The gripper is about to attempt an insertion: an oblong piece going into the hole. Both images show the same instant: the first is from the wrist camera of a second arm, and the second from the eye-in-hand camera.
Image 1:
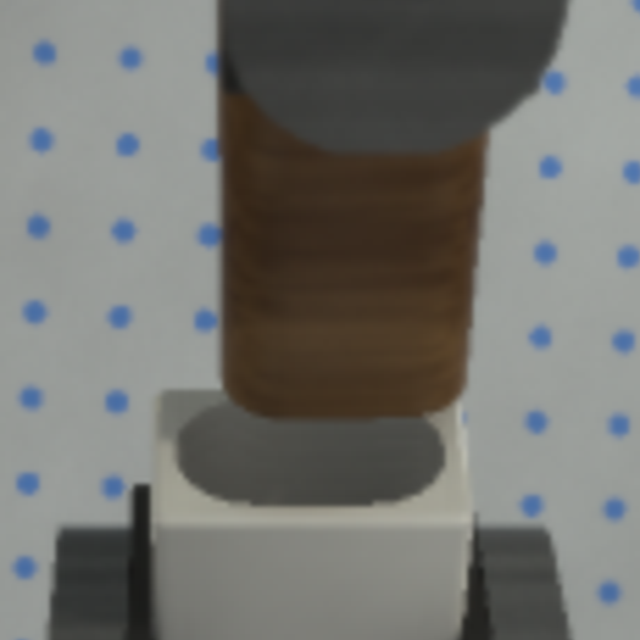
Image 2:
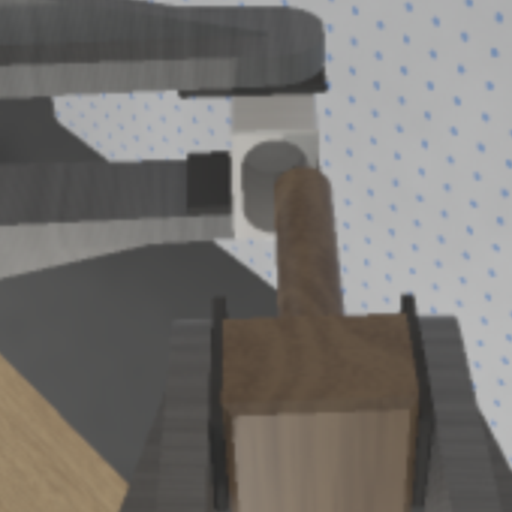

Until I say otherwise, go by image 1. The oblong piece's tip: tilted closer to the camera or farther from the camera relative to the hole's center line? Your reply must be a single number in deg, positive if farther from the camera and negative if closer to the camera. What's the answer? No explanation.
0
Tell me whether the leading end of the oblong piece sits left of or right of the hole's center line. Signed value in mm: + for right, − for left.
1.8
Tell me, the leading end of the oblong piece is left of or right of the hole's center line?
right
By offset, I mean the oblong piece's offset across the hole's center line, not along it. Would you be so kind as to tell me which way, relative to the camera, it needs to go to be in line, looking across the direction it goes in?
Toward the camera
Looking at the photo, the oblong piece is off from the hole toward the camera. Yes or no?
No
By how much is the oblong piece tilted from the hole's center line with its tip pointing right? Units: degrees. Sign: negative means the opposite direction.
0
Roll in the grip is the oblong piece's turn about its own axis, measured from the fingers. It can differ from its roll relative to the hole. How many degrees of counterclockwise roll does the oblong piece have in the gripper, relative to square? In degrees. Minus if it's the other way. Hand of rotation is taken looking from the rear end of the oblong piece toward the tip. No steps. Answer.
1
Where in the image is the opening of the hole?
x=310, y=450
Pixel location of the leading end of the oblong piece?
x=344, y=375
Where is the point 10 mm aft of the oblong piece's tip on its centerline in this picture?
x=349, y=236
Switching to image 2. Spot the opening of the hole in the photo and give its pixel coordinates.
x=275, y=188
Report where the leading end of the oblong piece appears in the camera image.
x=303, y=210
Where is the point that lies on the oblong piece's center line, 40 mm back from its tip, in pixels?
x=317, y=417
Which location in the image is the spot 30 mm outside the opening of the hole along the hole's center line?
x=280, y=332
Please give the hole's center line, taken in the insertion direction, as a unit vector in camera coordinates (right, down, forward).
[-0.02, -0.67, 0.74]
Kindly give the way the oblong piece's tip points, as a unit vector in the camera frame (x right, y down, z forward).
[-0.02, -0.67, 0.75]
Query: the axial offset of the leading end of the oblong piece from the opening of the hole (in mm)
2.6 mm
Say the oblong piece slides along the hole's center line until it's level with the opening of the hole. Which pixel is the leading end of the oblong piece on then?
x=302, y=199
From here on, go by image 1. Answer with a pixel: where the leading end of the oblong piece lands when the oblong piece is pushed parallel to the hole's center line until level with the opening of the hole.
x=342, y=408
